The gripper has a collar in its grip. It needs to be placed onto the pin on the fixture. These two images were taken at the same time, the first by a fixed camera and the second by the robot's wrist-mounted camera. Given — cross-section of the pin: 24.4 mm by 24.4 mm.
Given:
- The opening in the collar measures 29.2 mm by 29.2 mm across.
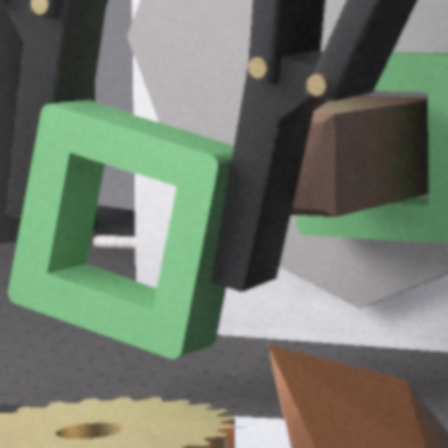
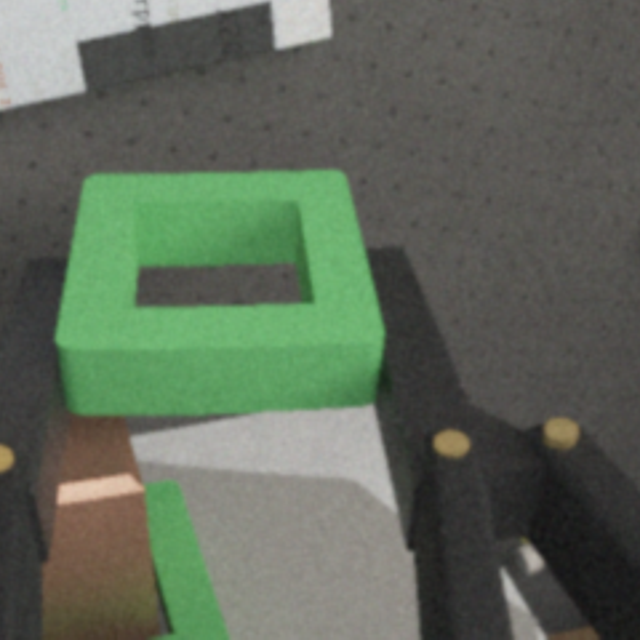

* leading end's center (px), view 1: x=148, y=222
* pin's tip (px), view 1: x=284, y=164
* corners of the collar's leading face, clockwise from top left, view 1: x=83, y=98, x=254, y=151, x=215, y=349, x=47, y=290
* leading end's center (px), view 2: x=218, y=315
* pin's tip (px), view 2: x=55, y=438
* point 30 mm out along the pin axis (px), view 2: x=32, y=298
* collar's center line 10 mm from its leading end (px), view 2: x=217, y=270
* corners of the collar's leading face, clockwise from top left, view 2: x=91, y=236, x=339, y=231, x=378, y=407, x=64, y=415
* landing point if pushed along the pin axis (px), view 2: x=219, y=354
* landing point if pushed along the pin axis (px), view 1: x=172, y=217
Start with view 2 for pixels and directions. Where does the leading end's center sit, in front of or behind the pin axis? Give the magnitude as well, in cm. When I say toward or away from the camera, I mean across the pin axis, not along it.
1.78 cm behind
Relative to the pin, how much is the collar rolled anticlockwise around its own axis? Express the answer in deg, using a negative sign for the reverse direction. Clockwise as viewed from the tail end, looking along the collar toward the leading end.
-13.5
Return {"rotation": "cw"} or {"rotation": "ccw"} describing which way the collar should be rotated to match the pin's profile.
{"rotation": "ccw"}
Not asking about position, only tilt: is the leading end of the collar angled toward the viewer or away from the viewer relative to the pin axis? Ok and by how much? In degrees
0.0°
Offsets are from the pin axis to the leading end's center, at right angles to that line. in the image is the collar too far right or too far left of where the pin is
too far right
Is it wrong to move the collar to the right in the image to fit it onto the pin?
Yes
